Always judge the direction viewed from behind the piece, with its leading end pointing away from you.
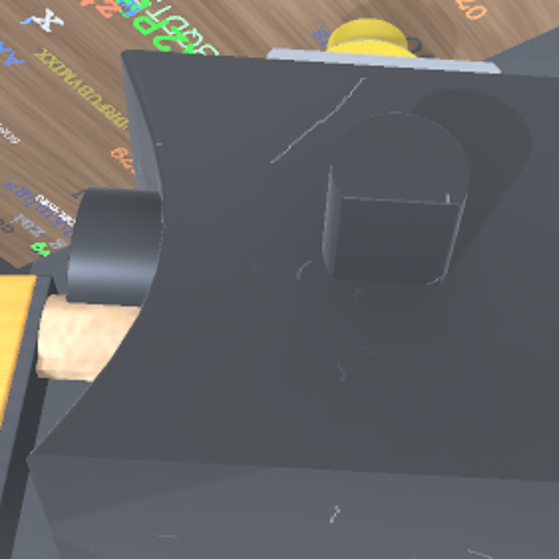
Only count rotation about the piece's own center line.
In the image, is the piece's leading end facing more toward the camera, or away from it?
away
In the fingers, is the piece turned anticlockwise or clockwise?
clockwise
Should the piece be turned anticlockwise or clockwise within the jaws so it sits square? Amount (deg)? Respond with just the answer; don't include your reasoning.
anticlockwise, 4°
